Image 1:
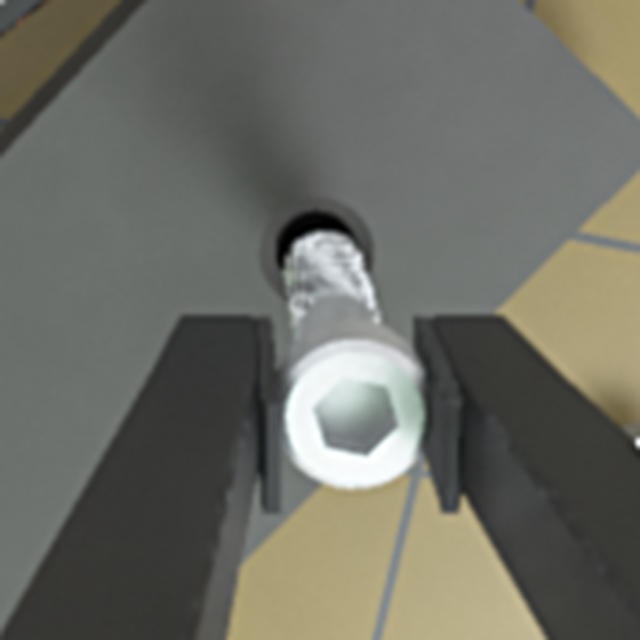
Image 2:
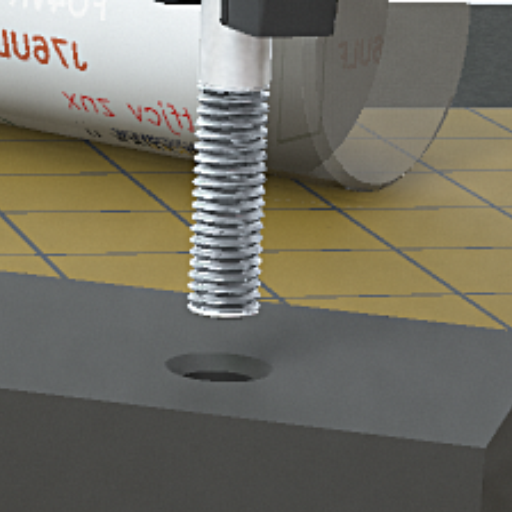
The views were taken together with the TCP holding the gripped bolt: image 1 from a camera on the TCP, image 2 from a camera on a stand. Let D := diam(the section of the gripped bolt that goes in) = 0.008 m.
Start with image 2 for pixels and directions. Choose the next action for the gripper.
It's lined up and straight, so slide it straight in.
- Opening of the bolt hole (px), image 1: [316, 253]
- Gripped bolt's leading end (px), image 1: [323, 268]
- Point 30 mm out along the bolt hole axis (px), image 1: [333, 330]
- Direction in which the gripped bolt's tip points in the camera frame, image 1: [0.00, -0.25, 0.97]
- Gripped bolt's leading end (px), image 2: [223, 310]
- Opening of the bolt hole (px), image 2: [219, 367]
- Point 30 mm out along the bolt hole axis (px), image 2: [232, 96]
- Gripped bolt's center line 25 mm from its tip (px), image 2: [233, 82]
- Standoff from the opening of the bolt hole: 6.5 mm
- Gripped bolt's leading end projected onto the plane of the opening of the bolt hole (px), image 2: [220, 367]
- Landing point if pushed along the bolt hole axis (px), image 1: [320, 253]
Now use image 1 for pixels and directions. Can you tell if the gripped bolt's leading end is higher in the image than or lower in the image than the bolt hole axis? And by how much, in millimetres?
0.0 mm
